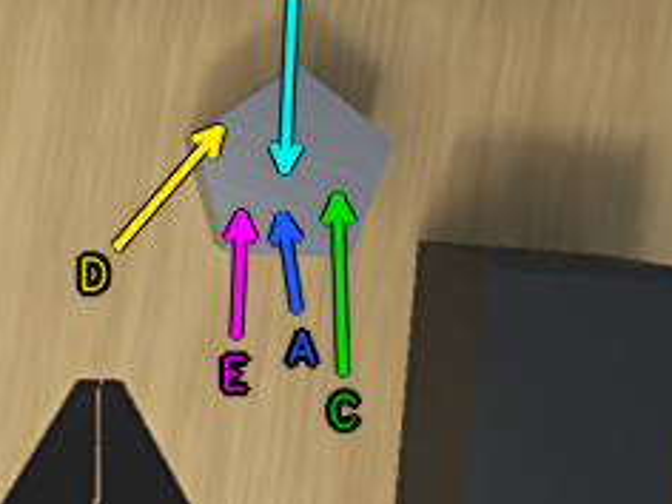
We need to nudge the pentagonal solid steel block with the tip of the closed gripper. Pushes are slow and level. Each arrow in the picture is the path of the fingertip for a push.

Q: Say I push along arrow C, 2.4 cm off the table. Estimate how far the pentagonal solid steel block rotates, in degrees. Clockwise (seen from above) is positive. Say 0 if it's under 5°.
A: -17
